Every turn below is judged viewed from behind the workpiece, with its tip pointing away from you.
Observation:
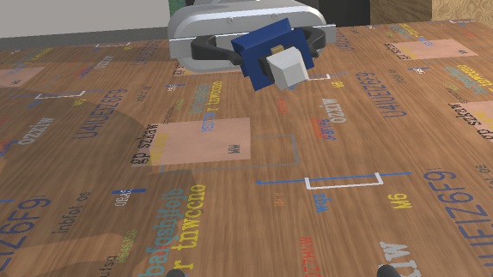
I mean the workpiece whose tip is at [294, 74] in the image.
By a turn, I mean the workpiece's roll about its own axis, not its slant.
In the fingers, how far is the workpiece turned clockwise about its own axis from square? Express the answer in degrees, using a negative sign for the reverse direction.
+17

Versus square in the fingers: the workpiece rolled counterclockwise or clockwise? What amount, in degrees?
clockwise, 17°
